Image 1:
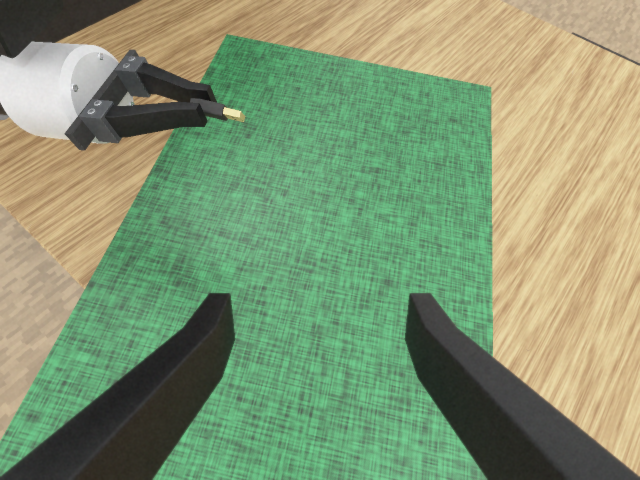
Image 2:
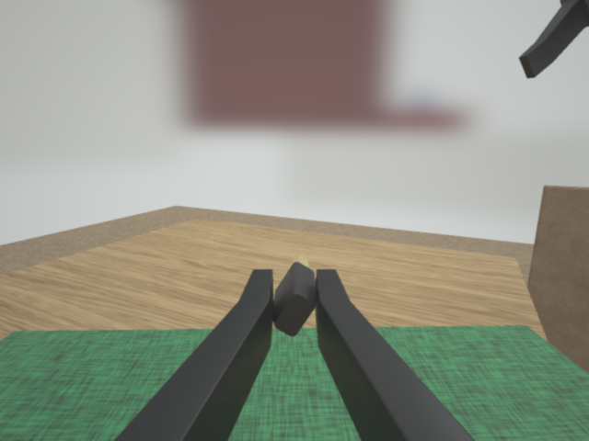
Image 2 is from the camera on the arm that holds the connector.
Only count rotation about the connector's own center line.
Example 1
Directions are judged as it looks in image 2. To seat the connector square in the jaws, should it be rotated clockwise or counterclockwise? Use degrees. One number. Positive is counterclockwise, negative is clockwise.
+32
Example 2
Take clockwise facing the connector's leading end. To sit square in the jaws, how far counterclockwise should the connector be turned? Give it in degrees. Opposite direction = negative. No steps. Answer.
-32
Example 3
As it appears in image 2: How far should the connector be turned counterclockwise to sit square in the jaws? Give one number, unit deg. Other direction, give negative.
+32
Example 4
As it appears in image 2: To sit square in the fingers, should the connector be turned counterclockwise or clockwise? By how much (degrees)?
counterclockwise, 32°
